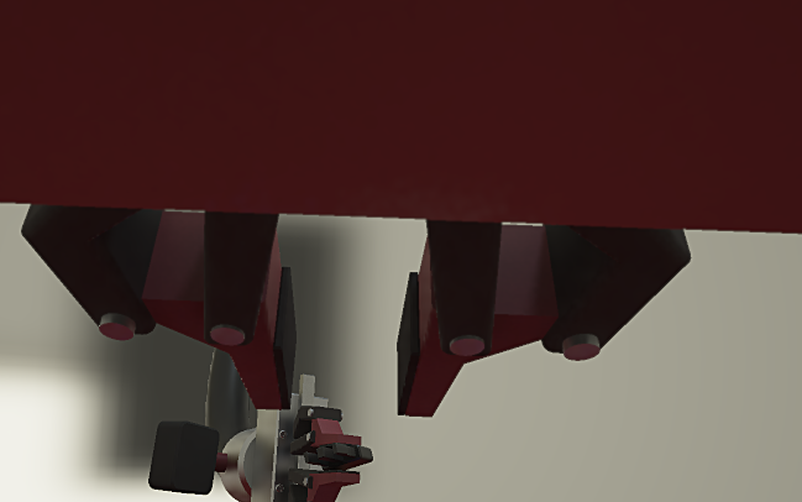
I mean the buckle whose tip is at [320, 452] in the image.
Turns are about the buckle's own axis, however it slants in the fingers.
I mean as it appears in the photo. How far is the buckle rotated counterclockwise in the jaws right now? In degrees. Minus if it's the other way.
17

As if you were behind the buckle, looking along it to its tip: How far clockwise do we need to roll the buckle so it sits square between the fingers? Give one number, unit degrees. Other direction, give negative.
-17

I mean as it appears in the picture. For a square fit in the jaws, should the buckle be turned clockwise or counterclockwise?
Clockwise
